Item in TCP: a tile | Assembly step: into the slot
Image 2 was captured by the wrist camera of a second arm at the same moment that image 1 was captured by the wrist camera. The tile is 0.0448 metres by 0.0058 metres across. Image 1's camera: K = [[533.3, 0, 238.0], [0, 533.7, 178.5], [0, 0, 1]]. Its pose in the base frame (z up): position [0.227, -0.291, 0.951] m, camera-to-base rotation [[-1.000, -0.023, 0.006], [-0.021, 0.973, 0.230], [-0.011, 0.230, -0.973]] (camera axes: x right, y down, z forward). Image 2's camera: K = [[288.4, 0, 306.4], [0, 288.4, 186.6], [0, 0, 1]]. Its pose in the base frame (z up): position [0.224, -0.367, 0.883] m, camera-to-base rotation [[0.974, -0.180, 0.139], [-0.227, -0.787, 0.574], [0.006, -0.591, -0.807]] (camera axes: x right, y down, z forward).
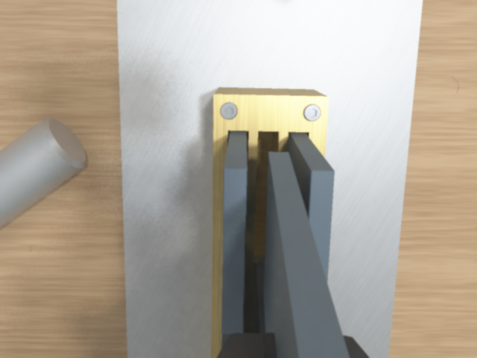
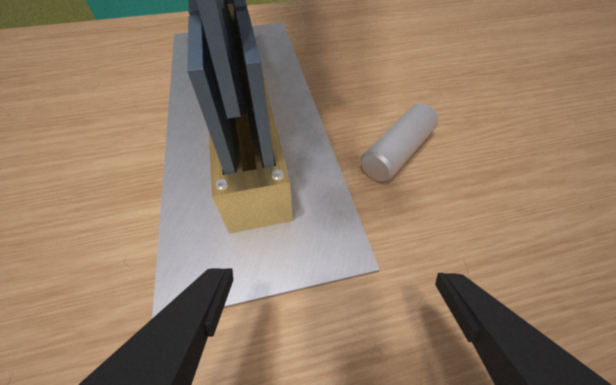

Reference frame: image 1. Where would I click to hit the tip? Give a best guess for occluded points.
[275, 224]
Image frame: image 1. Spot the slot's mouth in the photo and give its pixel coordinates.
[266, 194]
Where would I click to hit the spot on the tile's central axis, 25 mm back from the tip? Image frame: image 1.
[280, 260]
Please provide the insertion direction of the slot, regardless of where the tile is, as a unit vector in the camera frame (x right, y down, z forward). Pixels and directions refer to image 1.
[0.01, -0.23, 0.97]
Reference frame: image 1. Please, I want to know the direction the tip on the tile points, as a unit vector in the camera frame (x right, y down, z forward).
[0.02, -0.29, 0.96]
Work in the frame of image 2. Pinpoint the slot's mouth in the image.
[245, 140]
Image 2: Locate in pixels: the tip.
[230, 90]
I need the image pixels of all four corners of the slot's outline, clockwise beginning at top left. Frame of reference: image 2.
[235, 115], [247, 113], [256, 169], [242, 171]
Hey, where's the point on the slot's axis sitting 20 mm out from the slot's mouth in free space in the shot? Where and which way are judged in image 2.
[238, 113]
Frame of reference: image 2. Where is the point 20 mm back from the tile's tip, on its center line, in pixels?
[221, 48]
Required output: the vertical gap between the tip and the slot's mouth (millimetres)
34
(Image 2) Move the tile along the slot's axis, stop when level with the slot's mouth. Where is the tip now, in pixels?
[242, 140]
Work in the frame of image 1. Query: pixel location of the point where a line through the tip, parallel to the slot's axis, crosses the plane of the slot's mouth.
[270, 194]
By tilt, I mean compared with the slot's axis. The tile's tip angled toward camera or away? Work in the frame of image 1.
toward
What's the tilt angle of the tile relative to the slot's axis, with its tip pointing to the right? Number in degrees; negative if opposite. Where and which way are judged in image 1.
1
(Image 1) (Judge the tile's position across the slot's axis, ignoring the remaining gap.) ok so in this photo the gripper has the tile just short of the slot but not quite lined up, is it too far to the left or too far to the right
too far to the right
